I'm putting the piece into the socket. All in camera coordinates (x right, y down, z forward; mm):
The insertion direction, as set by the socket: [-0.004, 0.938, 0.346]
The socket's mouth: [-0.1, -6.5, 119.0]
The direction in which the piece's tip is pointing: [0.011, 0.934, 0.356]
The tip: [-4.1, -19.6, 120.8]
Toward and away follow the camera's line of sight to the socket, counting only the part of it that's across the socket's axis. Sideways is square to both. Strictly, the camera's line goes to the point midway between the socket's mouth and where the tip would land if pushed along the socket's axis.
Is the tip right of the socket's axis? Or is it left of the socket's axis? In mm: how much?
4.0 mm left

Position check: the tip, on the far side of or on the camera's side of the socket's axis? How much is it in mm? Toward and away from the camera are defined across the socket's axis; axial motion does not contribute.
6.2 mm to the far side

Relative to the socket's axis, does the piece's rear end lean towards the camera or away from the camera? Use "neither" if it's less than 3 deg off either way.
neither

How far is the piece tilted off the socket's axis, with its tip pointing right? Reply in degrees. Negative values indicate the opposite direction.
0.8
